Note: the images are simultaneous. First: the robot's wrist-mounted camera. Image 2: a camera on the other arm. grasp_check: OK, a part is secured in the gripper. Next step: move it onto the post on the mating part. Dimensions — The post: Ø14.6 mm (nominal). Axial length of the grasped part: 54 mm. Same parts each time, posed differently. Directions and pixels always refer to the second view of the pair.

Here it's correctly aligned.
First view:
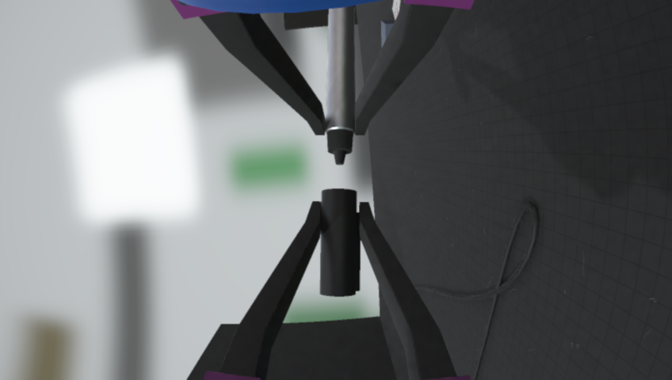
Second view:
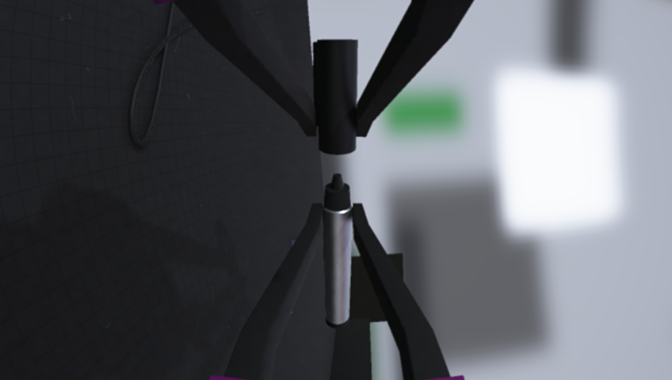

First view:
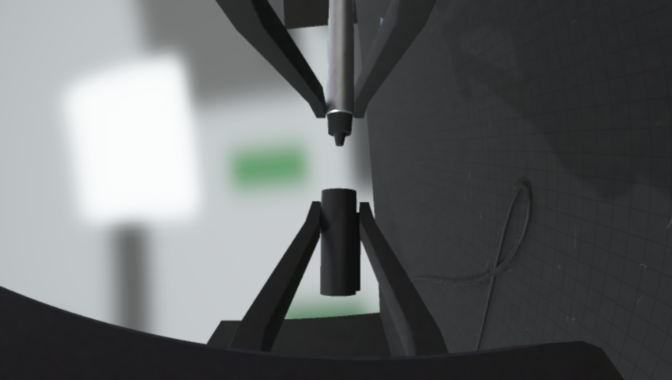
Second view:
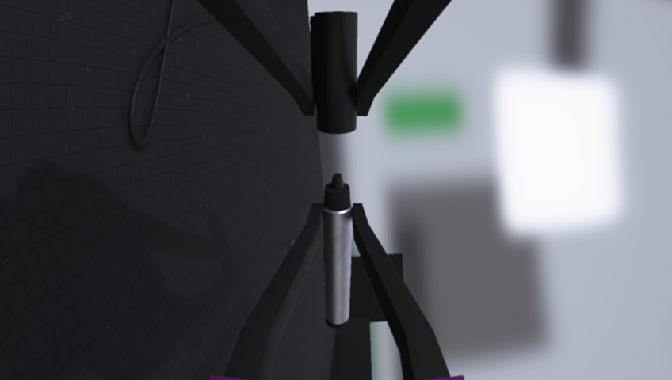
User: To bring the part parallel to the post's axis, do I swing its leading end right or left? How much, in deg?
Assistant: 0°
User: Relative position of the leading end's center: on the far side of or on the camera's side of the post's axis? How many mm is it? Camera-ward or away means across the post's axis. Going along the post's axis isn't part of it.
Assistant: camera's side, 5.6 mm
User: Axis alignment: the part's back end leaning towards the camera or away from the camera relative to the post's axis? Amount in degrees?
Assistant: 0°
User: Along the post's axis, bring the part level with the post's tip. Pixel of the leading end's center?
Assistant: (336, 179)
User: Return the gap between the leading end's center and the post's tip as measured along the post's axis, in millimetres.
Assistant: 26.9 mm

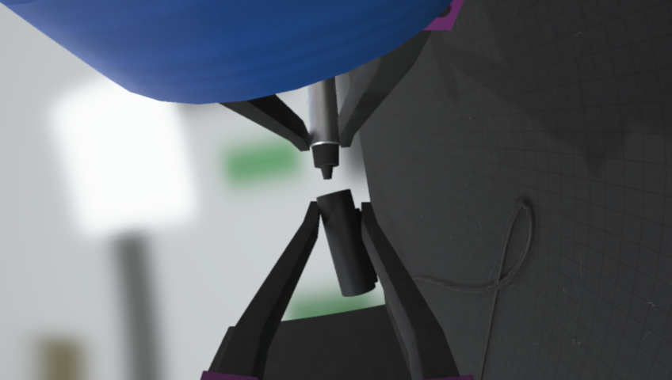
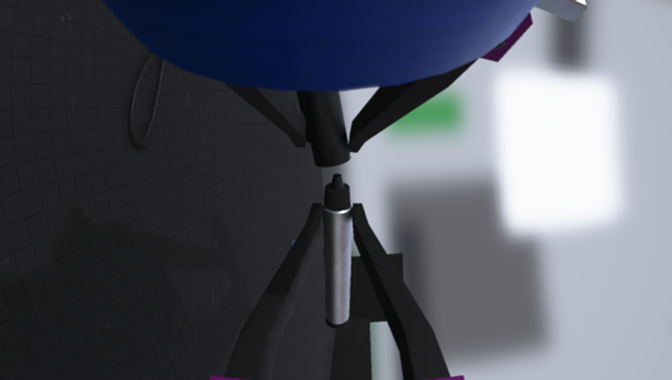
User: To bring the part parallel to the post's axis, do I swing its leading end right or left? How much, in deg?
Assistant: left, 10°
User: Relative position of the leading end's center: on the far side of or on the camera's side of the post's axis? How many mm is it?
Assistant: far side, 0.7 mm
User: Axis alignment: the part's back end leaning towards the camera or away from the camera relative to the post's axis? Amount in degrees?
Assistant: away, 5°
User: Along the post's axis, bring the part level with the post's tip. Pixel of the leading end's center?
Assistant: (332, 174)
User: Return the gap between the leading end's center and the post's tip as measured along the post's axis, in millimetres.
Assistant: 7.5 mm
